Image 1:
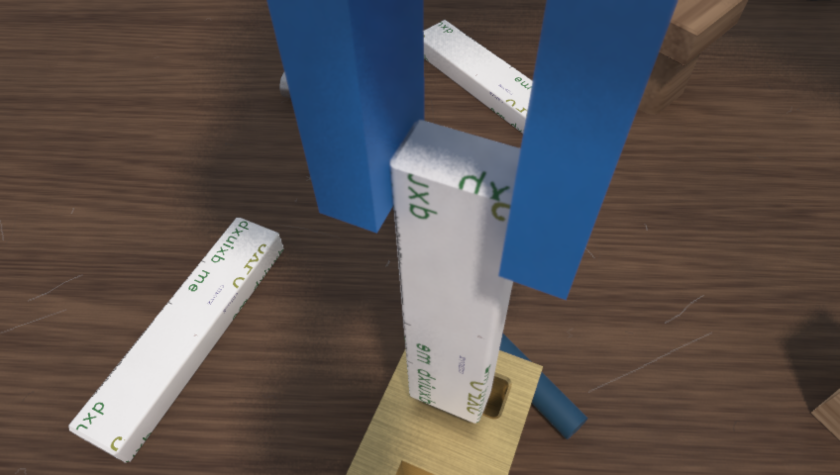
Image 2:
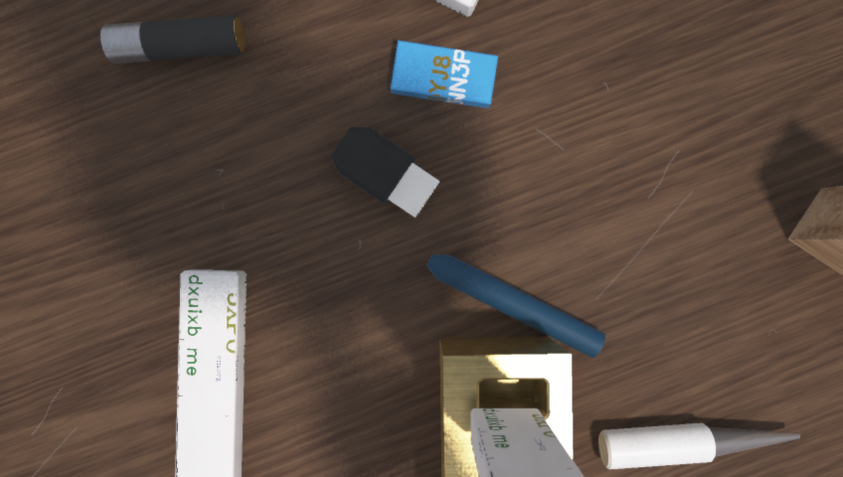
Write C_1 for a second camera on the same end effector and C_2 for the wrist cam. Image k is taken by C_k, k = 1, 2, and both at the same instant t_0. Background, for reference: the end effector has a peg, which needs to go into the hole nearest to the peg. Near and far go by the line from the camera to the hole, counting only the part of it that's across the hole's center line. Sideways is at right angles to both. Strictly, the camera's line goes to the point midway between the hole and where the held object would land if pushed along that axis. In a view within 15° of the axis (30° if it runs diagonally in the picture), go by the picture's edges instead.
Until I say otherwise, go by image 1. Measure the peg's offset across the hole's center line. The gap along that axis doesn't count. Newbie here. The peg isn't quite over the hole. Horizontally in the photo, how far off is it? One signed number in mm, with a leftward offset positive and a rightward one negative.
+5.5 mm
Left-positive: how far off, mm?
5.5 mm
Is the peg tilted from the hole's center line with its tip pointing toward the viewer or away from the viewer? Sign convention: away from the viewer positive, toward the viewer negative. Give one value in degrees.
-1
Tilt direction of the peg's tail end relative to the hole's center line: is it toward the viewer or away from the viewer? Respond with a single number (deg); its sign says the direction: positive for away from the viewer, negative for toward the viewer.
1
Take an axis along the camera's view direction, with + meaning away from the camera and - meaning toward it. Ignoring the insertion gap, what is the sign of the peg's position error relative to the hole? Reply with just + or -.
-
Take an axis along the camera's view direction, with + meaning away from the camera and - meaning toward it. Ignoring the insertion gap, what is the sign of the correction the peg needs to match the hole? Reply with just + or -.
+
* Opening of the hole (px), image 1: (469, 385)
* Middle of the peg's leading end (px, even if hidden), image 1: (450, 393)
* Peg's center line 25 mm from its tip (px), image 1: (452, 356)
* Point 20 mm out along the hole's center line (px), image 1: (472, 358)
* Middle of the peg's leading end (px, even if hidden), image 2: (504, 426)
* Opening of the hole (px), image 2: (513, 399)
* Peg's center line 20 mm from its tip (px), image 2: (513, 446)
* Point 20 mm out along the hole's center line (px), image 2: (523, 417)
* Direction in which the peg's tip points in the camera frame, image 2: [0.01, 0.01, 1.00]
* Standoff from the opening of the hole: 6.4 mm
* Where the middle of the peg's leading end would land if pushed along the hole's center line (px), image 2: (502, 420)
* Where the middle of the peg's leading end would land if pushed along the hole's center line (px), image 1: (449, 400)
